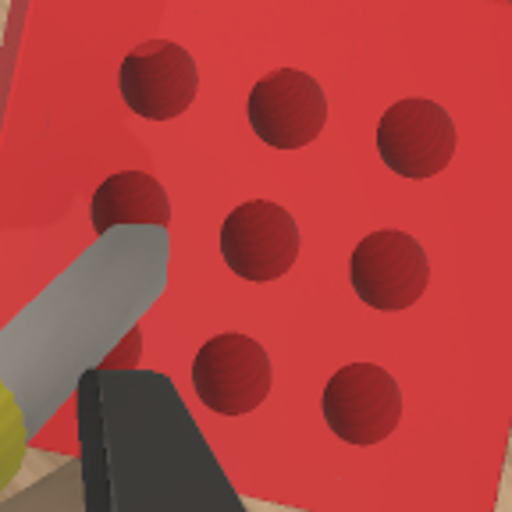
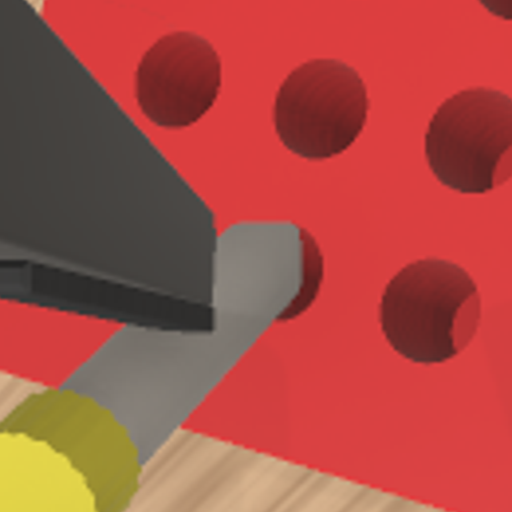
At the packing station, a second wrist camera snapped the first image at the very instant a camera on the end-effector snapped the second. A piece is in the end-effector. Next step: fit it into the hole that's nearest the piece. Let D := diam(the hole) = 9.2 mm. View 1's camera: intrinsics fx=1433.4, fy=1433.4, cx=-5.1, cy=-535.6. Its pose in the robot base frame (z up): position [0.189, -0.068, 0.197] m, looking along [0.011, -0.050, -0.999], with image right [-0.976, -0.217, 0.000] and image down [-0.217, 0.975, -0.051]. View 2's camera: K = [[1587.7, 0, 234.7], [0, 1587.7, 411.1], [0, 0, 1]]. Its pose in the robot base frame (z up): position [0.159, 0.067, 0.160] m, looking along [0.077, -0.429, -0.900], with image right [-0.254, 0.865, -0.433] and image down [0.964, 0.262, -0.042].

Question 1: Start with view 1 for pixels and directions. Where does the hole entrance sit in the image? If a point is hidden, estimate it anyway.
(130, 211)
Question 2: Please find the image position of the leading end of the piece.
(160, 234)
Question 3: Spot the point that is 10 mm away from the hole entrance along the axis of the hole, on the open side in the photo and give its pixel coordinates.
(139, 254)
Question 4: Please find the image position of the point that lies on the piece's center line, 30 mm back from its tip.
(31, 366)
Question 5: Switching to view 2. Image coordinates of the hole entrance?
(277, 271)
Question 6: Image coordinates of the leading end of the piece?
(289, 233)
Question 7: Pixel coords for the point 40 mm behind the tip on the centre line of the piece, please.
(75, 452)
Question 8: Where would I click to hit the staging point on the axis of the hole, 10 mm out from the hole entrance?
(229, 257)
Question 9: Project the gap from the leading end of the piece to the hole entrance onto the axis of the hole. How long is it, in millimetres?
1.7 mm
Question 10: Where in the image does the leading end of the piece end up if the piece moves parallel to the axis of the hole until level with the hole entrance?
(297, 236)
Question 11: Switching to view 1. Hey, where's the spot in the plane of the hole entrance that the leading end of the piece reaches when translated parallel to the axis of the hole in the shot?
(158, 227)
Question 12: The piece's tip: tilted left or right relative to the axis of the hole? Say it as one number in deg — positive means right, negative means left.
+30
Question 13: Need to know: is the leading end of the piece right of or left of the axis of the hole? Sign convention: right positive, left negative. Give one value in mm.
+2.8
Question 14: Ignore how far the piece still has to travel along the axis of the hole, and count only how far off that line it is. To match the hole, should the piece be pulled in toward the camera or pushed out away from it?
Pulled in
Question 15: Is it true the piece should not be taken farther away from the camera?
Yes
